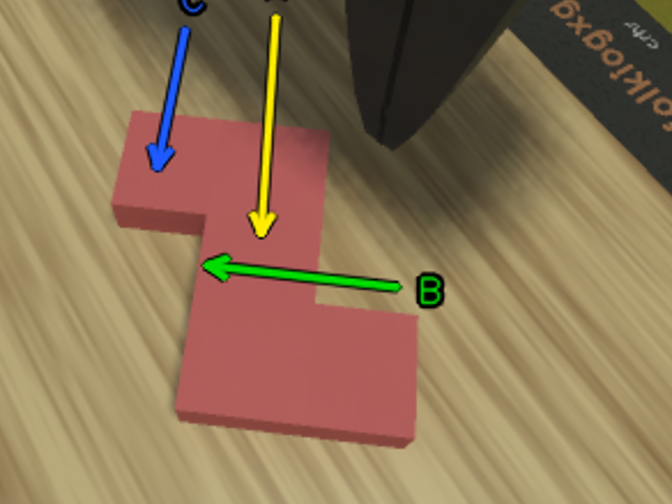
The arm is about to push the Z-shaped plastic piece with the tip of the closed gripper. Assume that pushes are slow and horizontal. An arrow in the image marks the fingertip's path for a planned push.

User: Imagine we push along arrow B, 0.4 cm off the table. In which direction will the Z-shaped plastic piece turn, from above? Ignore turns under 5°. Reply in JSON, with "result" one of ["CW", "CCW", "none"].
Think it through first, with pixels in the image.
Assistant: The push goes from (396, 287) to (207, 265).
In the image, it goes mostly left.
The center of mass is at (258, 268).
The push's line passes through the center of mass.
Pushing left, through the center of mass, slides it with almost no turn.
Answer: {"result": "none"}
